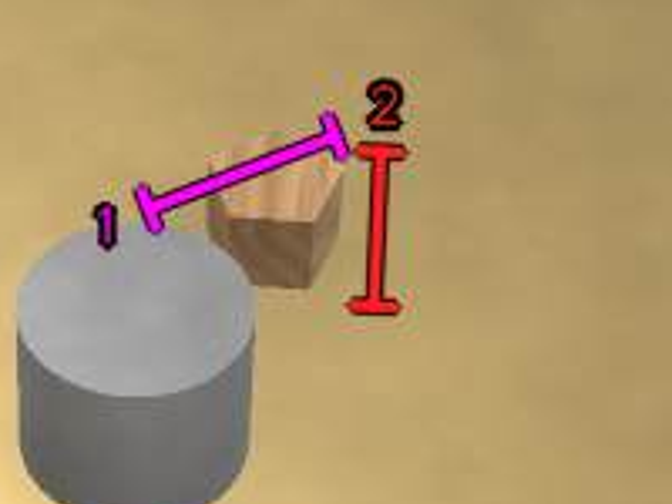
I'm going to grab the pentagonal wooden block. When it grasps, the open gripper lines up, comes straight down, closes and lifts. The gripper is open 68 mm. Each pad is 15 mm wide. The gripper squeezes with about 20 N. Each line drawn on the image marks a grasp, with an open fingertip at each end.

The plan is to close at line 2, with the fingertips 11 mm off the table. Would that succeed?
No.
